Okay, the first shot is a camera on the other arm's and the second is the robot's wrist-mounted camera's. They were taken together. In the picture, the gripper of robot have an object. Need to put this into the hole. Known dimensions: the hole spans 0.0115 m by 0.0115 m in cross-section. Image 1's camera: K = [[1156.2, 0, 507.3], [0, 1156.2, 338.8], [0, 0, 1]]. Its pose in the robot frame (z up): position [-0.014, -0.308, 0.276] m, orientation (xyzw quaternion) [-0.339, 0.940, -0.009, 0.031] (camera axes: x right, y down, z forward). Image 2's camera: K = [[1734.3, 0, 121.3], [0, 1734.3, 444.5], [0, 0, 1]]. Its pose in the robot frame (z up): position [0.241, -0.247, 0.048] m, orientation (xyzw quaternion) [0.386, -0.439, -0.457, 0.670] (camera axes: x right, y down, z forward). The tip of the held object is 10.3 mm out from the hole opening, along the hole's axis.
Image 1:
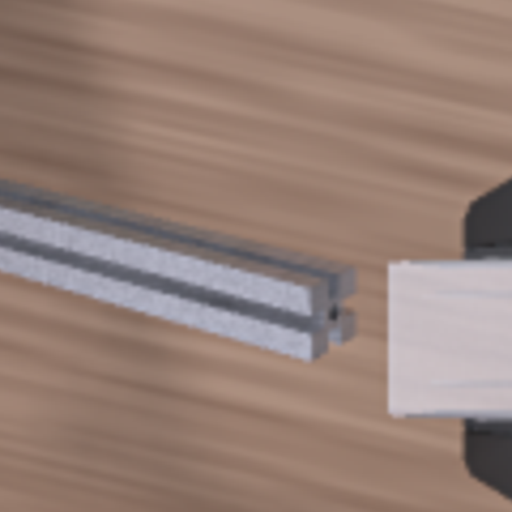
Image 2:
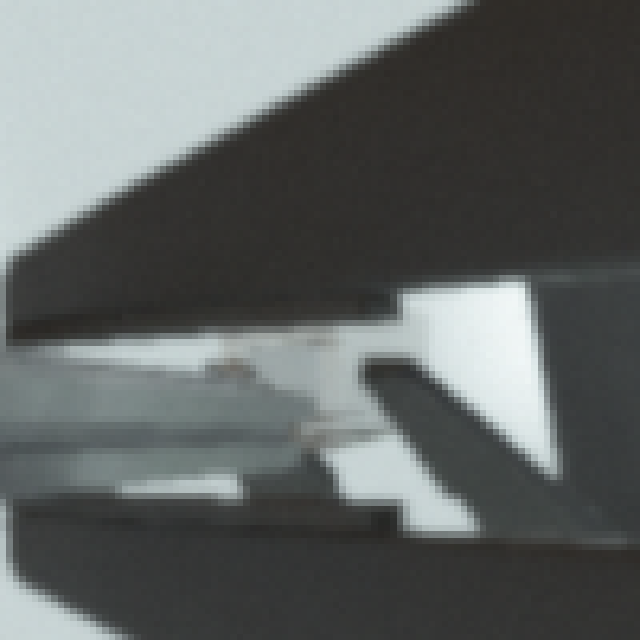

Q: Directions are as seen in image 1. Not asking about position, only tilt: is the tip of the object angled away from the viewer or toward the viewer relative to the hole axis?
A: Toward

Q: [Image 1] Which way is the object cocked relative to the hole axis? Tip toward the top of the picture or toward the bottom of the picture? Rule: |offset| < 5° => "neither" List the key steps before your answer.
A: Tip at (334, 313)
50 mm back along its center line: (58, 238)
If it were straight, that would be at (27, 316)
The difference has a component of 78.3 px toward the top of the picture
At about 6.84 px/mm, that's 78.3 / 6.84 = 11.4 mm
Its back end leans asin(11.4 / 50) = 13° that way, so its tip points toward the bottom of the picture
Answer: Down

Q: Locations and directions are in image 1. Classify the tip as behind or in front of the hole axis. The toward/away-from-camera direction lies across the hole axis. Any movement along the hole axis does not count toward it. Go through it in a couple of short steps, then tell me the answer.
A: Image 1: tip at (334, 313), hole at (420, 339)
Image 2: tip at (274, 422), hole at (281, 385)
Let g be the gap along the axis, d the offset away from image 1's camera, and s the offset downward in image 1
s ≈ -3.4 mm
In image 1 it looks 11.2 mm out along the axis: 0.91 g - 0.41 d - 0.01 s = 11.2
In image 2 it looks 4.9 mm across the axis (down is positive): -0.99 d - 0.15 s = 4.9
Solving: g = 10.3 mm, d = -4.4 mm
Answer: In front

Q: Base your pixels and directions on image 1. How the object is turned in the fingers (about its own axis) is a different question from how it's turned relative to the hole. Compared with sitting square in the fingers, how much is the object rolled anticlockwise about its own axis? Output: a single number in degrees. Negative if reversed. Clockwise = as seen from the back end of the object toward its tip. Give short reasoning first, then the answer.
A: Across its tip, its midline runs from (333, 277) to (334, 348)
Square in the fingers, that would run from (341, 275) to (326, 350)
So it's rolled about 20° clockwise
Answer: -20

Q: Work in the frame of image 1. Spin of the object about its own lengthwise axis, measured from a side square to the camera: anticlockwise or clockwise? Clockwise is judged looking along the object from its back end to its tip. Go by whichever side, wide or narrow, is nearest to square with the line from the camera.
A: Clockwise

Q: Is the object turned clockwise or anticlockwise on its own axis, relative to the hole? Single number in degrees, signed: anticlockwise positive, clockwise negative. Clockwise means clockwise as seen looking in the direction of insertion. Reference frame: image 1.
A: -20
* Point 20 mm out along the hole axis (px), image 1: (286, 339)
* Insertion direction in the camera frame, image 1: [0.94, 0.00, -0.34]
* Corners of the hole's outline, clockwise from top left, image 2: (243, 348), (315, 345), (319, 424), (247, 425)
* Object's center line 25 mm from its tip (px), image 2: (234, 421)
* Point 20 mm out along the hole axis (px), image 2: (220, 396)
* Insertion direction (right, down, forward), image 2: [0.50, -0.10, 0.86]
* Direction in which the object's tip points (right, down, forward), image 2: [0.29, -0.01, 0.96]
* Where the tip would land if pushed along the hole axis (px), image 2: (303, 415)
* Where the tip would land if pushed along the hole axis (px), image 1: (406, 312)

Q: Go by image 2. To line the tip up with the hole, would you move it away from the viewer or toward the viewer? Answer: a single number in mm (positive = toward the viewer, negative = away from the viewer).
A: -2.6

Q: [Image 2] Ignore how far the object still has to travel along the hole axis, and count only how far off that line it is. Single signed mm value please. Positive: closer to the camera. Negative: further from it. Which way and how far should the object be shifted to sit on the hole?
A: -2.6
